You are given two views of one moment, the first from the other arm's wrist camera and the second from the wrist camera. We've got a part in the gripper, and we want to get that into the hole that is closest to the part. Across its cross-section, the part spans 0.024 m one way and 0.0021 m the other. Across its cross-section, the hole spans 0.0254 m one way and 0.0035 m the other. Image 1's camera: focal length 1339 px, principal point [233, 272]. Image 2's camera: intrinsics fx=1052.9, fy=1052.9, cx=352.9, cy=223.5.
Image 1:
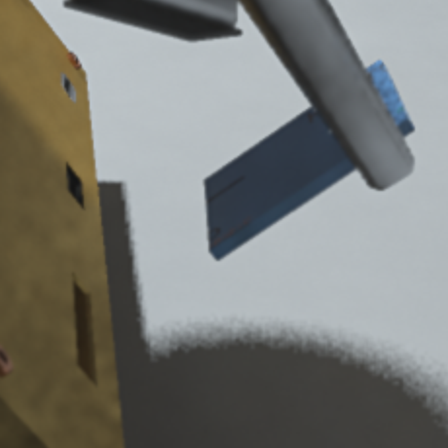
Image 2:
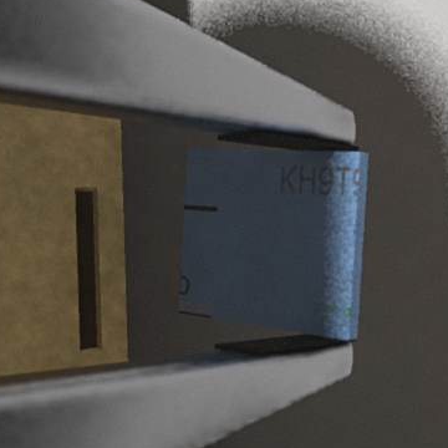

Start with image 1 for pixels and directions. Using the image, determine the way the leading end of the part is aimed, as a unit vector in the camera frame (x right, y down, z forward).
[-0.81, 0.54, 0.23]
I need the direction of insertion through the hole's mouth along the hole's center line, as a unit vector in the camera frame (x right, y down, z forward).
[-0.83, 0.53, 0.17]
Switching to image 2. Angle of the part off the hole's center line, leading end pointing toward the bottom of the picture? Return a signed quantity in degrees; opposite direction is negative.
-3
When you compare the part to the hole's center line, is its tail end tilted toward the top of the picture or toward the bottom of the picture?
down
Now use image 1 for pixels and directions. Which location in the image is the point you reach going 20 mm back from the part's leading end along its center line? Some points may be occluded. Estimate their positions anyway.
[325, 141]
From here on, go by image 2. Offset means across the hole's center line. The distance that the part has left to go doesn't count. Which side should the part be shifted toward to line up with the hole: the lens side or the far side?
the far side
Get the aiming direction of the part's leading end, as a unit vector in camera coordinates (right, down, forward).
[-0.78, -0.06, 0.62]
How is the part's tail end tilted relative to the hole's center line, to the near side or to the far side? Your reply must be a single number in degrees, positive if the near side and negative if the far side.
2
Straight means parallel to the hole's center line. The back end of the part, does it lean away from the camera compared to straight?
No
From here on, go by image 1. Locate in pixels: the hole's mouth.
[84, 326]
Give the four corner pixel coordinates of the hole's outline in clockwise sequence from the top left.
[74, 275], [88, 291], [94, 383], [79, 365]
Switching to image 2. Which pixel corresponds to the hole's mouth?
[88, 270]
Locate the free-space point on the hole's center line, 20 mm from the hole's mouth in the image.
[177, 273]
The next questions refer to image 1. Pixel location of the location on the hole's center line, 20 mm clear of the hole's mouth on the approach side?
[200, 250]
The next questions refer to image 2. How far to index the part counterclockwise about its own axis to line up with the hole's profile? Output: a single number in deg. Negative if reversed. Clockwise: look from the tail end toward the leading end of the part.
3
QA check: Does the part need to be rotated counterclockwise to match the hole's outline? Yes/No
Yes
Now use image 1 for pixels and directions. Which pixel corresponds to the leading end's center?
[209, 219]
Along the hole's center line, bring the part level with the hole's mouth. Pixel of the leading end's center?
[81, 302]
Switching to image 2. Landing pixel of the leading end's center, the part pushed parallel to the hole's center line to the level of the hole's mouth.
[86, 230]
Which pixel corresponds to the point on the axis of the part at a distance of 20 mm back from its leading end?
[288, 240]
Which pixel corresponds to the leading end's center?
[187, 230]
